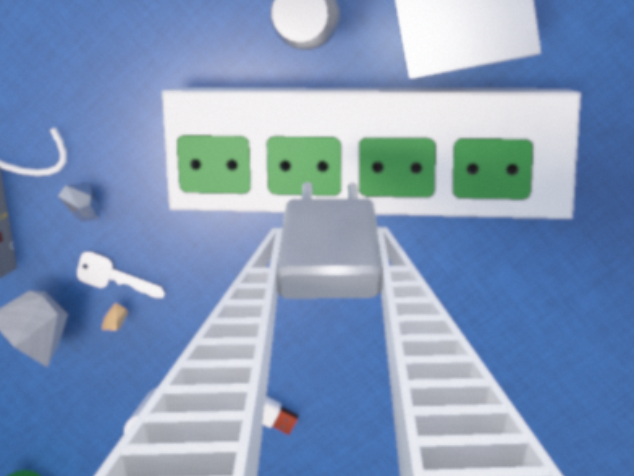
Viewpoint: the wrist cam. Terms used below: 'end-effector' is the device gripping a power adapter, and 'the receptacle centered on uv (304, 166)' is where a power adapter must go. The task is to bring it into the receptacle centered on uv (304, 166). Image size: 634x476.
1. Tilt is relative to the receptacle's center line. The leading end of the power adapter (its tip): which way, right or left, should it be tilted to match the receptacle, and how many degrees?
Right, 7°
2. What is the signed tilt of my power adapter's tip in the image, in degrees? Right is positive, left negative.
-7°
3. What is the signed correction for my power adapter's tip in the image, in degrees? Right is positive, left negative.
7°
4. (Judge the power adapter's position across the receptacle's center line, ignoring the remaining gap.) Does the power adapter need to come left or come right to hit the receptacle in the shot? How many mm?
Left, 18.2 mm
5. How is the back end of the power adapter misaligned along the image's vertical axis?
Tilted down
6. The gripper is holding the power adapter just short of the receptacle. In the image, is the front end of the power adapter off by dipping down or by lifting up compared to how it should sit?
up
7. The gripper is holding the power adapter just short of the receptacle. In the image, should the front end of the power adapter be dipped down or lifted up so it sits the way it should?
down
